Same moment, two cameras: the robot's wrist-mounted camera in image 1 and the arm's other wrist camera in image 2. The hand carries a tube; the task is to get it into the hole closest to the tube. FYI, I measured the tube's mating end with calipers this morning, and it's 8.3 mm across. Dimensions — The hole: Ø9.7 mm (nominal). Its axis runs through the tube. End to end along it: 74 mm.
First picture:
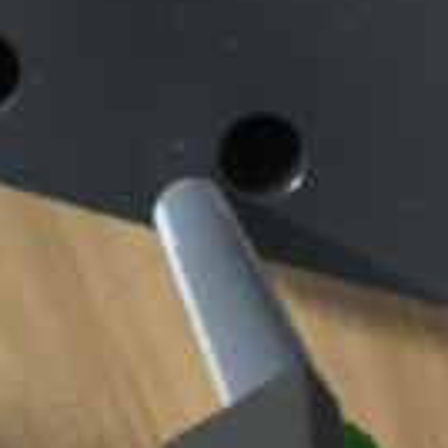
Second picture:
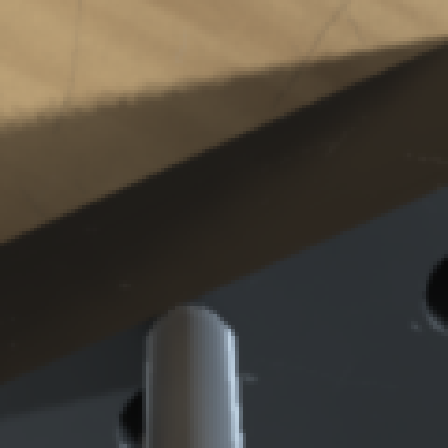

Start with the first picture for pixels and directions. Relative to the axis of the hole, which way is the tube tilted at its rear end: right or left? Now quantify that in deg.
Right, 7 degrees

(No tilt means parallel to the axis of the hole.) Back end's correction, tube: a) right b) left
b

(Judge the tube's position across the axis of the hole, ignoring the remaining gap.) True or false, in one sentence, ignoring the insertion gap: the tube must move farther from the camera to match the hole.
False, it must not move farther from the camera.

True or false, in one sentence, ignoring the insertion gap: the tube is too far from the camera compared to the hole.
True, it is too far from the camera.
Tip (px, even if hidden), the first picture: (190, 210)
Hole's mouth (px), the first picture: (262, 156)
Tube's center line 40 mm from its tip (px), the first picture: (261, 366)
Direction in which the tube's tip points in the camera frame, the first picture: [-0.18, -0.19, 0.96]
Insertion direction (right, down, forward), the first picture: [-0.06, -0.18, 0.98]
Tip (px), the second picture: (190, 340)
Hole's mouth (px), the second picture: (167, 426)
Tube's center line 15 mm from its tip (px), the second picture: (192, 429)
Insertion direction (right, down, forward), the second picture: [-0.08, -0.43, 0.90]
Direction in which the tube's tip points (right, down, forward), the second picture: [0.03, -0.50, 0.87]
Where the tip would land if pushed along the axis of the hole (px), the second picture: (189, 337)
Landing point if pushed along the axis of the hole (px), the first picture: (190, 208)

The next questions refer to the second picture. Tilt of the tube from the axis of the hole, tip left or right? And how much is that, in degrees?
Right, 7 degrees
